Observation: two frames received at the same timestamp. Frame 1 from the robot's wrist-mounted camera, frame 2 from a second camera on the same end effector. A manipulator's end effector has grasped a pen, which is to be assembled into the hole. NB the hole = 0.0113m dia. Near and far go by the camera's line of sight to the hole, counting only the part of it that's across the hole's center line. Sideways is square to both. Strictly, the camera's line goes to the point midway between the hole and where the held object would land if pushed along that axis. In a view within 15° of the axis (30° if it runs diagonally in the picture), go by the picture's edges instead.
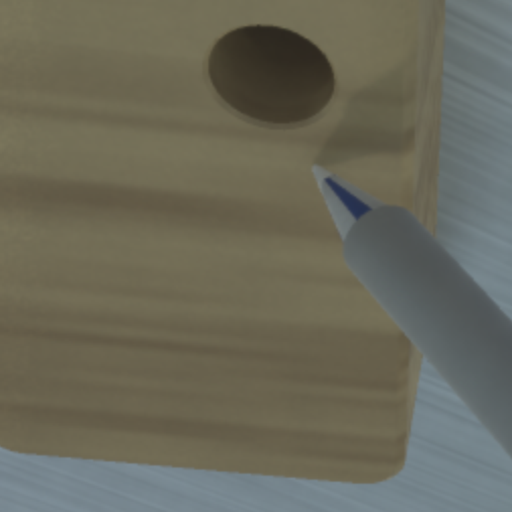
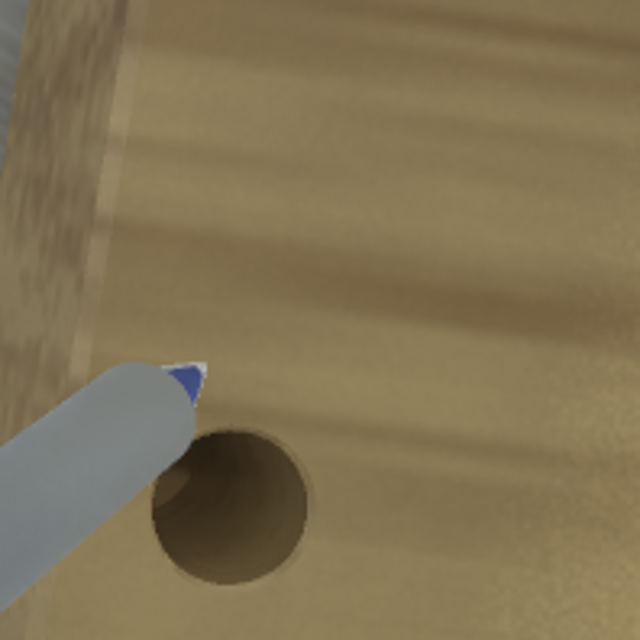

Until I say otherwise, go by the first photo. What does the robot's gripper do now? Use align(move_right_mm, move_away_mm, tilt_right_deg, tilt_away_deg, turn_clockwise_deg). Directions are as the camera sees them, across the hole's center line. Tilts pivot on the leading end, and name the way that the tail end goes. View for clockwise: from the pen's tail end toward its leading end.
align(-5.9, -8.9, -29, 20, 0)
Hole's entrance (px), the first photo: (270, 78)
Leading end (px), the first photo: (315, 168)
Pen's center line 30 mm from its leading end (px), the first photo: (463, 333)
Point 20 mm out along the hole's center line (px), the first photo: (228, 228)
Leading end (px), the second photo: (202, 366)
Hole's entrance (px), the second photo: (231, 509)
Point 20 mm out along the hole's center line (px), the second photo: (336, 573)
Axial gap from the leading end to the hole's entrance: 0.4 mm
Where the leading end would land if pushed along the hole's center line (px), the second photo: (200, 366)
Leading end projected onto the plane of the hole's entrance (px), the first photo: (316, 165)

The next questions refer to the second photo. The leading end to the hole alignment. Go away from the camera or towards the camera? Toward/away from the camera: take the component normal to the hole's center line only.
Away

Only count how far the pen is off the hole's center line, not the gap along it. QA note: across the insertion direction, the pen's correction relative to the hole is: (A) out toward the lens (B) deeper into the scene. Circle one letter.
B

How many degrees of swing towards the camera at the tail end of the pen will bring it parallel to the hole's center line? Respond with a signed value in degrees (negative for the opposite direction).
-28
